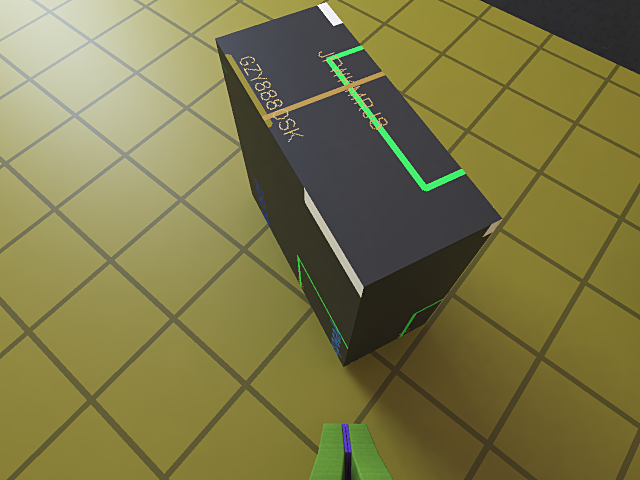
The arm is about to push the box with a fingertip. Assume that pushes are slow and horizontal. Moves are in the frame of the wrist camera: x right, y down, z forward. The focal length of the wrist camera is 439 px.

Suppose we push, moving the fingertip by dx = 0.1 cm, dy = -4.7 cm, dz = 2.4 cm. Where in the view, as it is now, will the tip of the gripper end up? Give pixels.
(342, 306)

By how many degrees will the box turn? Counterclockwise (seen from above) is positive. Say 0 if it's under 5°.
0
